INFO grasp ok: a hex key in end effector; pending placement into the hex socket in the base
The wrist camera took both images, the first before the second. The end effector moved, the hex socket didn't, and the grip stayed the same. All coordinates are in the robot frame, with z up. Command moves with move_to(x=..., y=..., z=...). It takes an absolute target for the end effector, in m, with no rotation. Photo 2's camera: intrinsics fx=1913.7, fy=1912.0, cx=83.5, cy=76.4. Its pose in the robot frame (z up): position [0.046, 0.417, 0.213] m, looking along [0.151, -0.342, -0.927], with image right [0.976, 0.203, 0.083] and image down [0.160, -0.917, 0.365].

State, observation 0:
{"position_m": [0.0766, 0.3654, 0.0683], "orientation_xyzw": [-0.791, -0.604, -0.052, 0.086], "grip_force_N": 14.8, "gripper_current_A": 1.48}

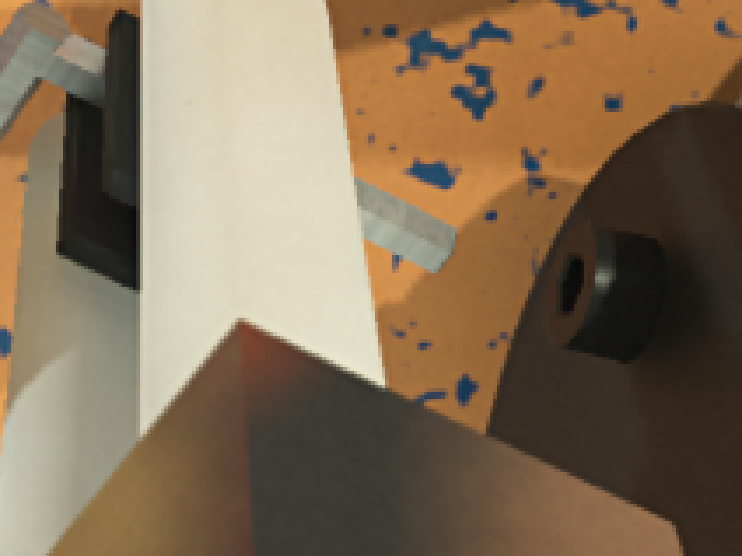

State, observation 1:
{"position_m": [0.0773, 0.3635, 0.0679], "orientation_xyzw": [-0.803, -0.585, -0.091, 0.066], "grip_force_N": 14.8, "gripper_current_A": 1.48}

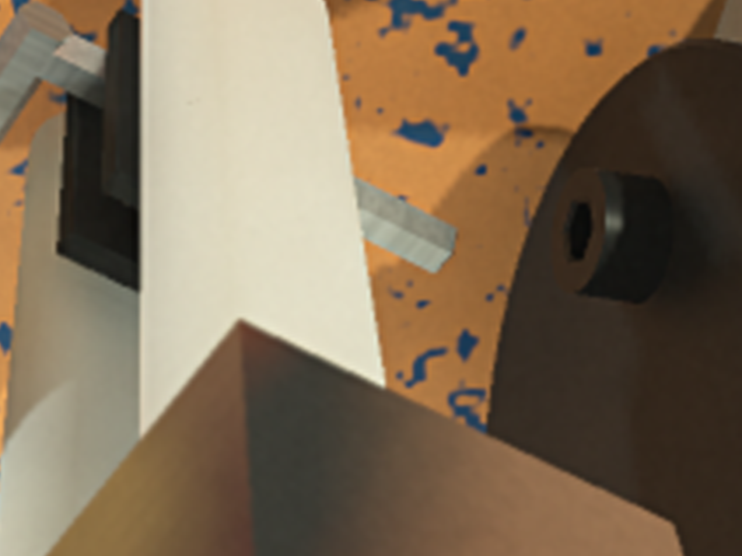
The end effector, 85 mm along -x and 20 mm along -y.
move_to(x=-0.0077, y=0.3435, z=0.0679)
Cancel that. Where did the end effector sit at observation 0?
[0.0766, 0.3654, 0.0683]
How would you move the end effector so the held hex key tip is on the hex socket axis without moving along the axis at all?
move_to(x=0.0773, y=0.3676, z=0.0690)
